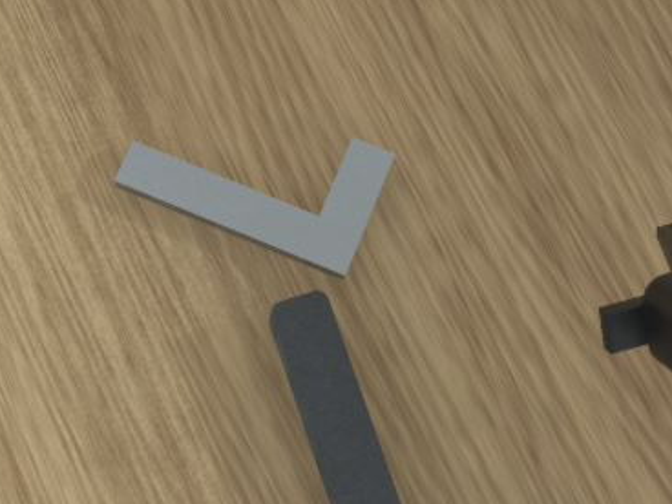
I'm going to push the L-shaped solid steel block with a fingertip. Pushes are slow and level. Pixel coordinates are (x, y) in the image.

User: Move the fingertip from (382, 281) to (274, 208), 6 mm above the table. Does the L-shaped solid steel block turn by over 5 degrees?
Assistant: No.
